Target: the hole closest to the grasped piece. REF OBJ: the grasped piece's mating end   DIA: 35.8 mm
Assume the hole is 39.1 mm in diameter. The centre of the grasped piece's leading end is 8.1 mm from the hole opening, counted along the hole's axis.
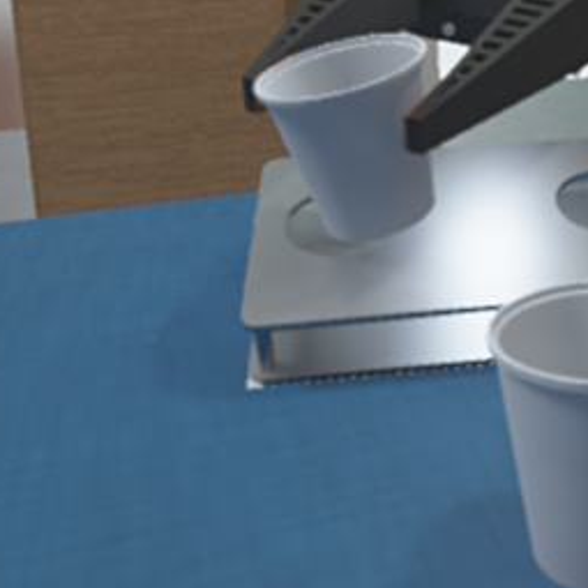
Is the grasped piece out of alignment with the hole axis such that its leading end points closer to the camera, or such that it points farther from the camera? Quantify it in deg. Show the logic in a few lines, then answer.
If it were straight, the grasped piece would be seen about 55° from end-on
It's seen about 65° from end-on
Its rear end leans 65 - 55 = 10° farther from the camera, so its leading end points closer to the camera
So: 10° closer

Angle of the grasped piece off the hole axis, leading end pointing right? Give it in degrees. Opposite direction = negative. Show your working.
Leading end at (381, 212)
50 mm back along its center line: (342, 70)
If it were straight, that would be at (373, 76)
The difference has a component of 30.1 px left
At about 3.34 px/mm, that's 30.1 / 3.34 = 9.0 mm
Its rear end leans asin(9.0 / 50) = 10° that way, so its leading end points right
So: 10

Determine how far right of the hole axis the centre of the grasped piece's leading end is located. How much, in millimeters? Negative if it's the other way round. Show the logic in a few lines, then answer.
Leading end at (381, 212), hole at (344, 220)
Gap along the axis ≈ 8.1 mm
Pushed straight in, it lands at (382, 233)
Its miss has a component of 37.4 px right
Scale that way ≈ 3.08 px/mm
Offset = 37.4 / 3.08 = 12.1 mm
So: 12.1

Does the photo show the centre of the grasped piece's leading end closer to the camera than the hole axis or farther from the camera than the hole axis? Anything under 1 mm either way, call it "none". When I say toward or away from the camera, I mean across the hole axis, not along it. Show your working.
Leading end at (381, 212), hole at (344, 220)
Gap along the axis ≈ 8.1 mm
Pushed straight in, it lands at (382, 233)
Its miss has a component of 16.4 px closer to the camera
Scale that way ≈ 1.79 px/mm
Offset = 16.4 / 1.79 = 9.2 mm
So: Closer
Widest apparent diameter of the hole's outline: 120 px
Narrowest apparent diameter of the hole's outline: 68 px
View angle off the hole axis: 55°
